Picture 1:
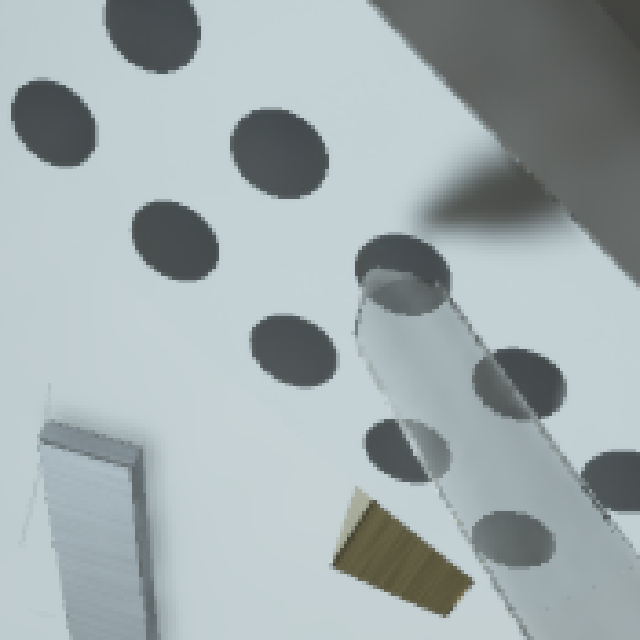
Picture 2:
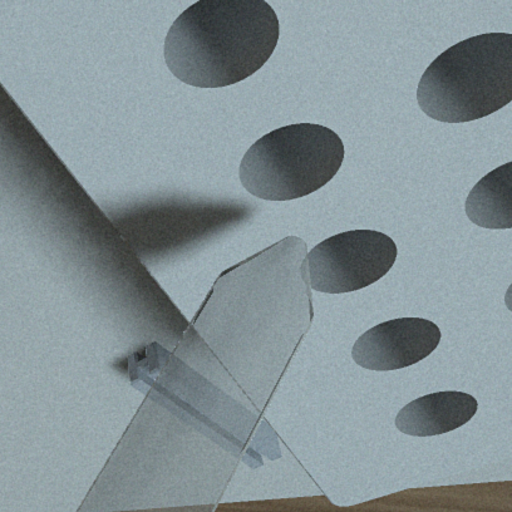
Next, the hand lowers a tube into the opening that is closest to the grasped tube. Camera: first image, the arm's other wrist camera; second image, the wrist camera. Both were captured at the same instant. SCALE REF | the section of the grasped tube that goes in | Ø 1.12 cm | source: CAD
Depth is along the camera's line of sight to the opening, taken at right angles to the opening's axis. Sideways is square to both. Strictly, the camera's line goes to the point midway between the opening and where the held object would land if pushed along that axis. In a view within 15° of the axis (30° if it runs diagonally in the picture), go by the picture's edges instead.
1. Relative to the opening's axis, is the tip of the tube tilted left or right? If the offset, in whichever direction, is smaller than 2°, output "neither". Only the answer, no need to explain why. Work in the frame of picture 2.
Right

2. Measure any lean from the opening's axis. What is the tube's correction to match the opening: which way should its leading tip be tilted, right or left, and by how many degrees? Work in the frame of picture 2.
Left, 30 degrees

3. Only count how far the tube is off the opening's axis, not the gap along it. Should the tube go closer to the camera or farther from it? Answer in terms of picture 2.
Closer

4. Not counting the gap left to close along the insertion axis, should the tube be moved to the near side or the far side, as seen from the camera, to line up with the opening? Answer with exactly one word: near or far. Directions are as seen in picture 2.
near
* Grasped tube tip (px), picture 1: (376, 278)
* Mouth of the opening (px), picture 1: (403, 275)
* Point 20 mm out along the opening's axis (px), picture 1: (360, 392)
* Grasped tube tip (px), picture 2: (294, 245)
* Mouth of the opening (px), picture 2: (291, 163)
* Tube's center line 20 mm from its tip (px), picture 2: (227, 365)
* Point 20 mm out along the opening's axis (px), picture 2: (334, 291)
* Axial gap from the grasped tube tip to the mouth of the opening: 0.0078 m
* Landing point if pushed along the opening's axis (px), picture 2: (279, 198)
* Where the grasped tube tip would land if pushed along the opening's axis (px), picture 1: (393, 236)
